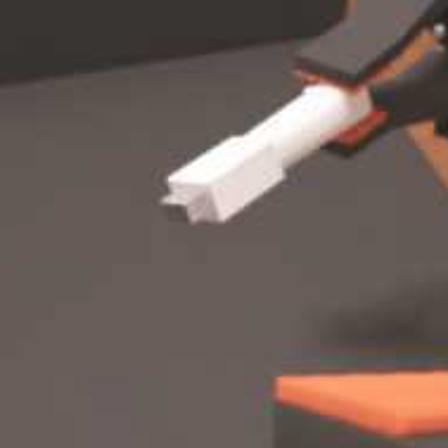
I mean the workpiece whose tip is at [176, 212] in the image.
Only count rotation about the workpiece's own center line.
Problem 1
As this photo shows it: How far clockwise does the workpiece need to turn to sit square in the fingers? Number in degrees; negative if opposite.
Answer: +21
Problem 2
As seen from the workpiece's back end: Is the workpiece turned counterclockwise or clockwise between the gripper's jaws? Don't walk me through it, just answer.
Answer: clockwise
